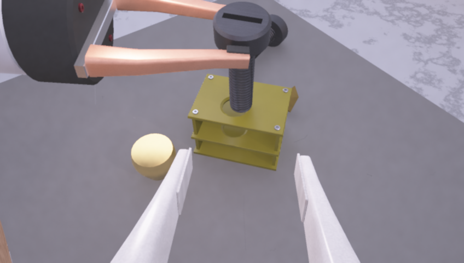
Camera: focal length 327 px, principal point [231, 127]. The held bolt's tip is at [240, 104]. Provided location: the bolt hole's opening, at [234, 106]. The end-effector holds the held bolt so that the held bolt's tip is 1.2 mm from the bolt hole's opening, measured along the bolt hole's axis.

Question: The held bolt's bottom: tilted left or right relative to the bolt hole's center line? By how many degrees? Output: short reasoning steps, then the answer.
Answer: Bottom at [240, 104]
50 mm back along its center line: [241, 64]
If it were straight, that would be at [241, 58]
The difference has a component of 0.4 px left
At about 1.33 px/mm, that's 0.4 / 1.33 = 0.3 mm
Its top leans asin(0.3 / 50) = 0° that way
=> 0°

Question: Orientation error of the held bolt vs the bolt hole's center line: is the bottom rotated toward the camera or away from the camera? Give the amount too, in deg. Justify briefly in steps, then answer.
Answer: Bottom at [240, 104]
50 mm back along its center line: [241, 64]
If it were straight, that would be at [241, 58]
The difference has a component of 4.9 px toward the camera
At about 0.86 px/mm, that's 4.9 / 0.86 = 5.7 mm
Its top leans asin(5.7 / 50) = 7° that way, so its bottom points away from the camera
=> 7° away

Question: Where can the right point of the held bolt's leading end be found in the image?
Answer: [251, 104]

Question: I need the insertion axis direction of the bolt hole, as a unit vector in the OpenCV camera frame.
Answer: [0.01, 0.63, 0.77]

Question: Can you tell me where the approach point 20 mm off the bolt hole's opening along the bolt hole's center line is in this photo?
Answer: [234, 89]

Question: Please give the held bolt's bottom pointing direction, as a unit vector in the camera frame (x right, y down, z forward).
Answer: [0.01, 0.54, 0.84]

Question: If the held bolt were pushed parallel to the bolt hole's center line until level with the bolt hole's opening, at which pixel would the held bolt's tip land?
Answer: [240, 105]
